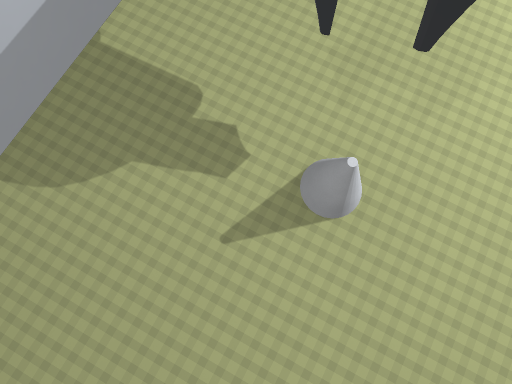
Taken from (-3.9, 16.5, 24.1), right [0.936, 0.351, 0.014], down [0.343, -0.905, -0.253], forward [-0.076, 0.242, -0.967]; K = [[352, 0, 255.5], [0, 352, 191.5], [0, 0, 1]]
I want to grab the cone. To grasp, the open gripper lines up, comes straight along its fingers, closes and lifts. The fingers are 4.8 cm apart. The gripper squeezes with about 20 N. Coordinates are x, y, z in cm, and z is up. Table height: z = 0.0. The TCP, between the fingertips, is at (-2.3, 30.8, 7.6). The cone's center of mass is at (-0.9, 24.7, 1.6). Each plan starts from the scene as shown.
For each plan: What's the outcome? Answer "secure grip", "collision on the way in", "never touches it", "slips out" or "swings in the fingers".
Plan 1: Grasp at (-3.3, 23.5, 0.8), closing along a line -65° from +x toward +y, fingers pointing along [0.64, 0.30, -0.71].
never touches it
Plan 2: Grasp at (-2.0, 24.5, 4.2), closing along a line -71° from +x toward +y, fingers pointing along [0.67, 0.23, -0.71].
never touches it
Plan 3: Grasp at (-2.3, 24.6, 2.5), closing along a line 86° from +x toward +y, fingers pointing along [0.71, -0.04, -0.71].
slips out
